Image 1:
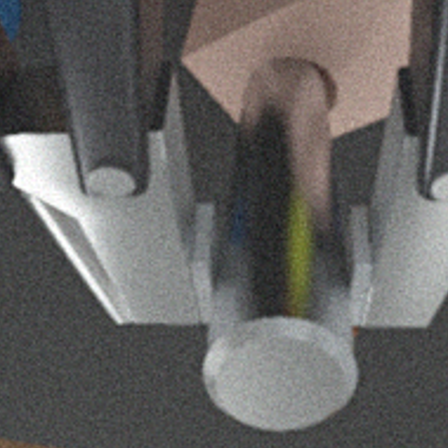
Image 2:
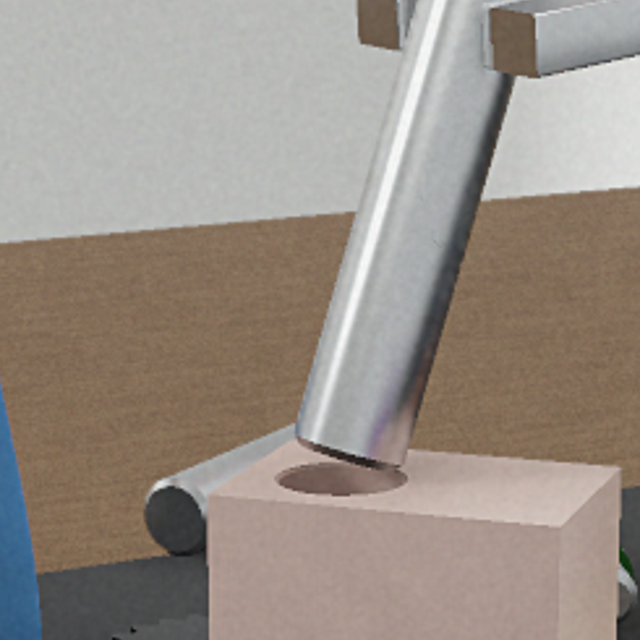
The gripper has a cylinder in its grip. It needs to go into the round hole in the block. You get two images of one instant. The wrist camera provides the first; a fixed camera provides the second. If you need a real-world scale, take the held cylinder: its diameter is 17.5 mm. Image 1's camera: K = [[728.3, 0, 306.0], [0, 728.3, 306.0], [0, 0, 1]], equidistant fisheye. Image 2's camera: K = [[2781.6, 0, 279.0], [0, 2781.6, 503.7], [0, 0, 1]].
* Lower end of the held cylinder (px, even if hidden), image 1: [284, 93]
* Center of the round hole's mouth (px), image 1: [294, 94]
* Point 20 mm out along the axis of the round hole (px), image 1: [289, 157]
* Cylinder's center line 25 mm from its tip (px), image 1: [283, 141]
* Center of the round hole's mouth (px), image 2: [341, 478]
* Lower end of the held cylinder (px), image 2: [345, 457]
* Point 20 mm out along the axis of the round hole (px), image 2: [341, 348]
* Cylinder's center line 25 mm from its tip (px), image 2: [391, 298]
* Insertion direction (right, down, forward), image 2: [0.01, 0.97, 0.26]
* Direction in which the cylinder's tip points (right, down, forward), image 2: [-0.27, 0.96, 0.10]
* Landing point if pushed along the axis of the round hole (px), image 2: [345, 473]
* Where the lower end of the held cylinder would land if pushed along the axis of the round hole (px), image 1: [285, 85]
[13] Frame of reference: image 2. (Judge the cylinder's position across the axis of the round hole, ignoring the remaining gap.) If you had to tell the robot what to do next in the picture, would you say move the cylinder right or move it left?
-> I'd say move it left.
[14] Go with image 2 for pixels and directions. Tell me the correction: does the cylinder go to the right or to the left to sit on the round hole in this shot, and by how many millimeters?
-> To the left, 0.7 millimeters
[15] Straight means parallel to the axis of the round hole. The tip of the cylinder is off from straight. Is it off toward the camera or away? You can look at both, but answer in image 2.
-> toward
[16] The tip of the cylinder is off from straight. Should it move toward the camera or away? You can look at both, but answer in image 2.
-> away
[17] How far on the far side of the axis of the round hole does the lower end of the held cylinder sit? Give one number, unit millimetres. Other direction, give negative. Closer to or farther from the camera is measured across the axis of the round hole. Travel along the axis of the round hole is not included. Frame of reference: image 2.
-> 3.0
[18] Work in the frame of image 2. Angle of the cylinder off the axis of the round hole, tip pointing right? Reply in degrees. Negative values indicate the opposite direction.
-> -16
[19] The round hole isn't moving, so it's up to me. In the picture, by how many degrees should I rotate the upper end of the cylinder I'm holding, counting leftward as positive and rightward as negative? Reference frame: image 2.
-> 16°
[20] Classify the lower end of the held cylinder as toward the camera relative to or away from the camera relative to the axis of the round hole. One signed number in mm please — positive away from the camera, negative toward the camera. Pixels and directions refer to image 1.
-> -2.3
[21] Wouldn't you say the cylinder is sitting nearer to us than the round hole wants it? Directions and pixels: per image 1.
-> Yes
